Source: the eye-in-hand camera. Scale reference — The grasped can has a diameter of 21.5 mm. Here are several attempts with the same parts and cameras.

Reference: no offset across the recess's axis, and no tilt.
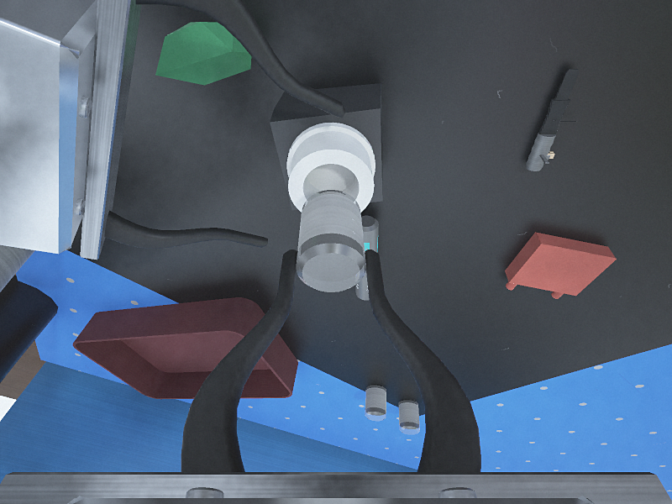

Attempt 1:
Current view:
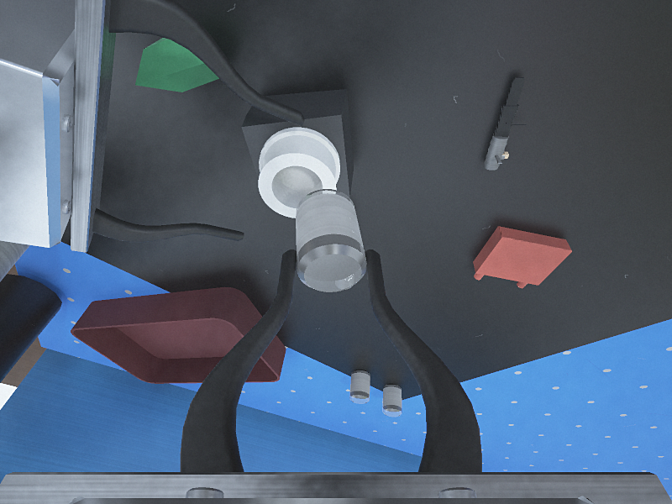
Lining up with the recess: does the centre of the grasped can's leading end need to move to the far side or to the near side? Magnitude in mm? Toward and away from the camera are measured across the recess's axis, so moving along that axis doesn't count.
Far side, 10.1 mm

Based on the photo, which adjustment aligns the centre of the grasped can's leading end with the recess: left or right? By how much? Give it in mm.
Left, 11.6 mm
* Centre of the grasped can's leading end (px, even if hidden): [325, 210]
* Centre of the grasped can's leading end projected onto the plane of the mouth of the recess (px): [325, 170]

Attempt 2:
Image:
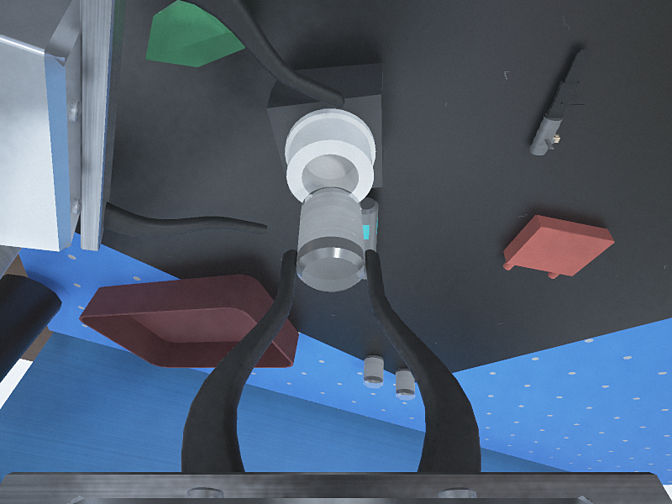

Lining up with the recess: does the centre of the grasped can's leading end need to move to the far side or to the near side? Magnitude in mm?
Near side, 0.1 mm

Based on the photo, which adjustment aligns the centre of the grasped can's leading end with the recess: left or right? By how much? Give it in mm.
Left, 0.3 mm
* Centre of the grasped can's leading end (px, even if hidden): [331, 206]
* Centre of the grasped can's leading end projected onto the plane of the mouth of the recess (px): [331, 179]
